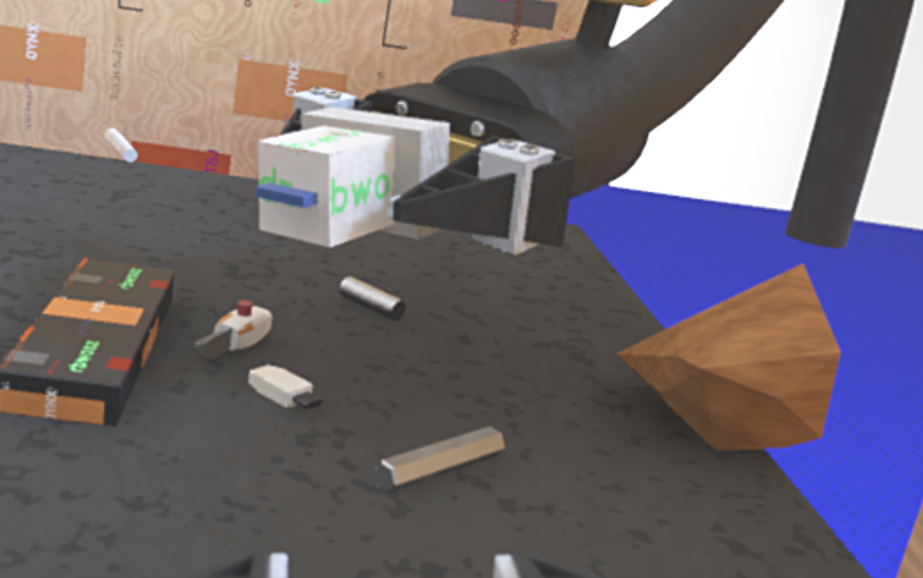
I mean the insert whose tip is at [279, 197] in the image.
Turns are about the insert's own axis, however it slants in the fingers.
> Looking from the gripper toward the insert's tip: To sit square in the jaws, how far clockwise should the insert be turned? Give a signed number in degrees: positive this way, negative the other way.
-6
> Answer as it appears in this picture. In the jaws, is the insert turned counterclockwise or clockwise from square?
counterclockwise
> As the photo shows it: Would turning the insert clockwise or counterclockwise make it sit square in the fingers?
clockwise
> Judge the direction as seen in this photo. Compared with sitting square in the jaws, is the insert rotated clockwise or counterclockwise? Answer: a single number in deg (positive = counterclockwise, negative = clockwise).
6
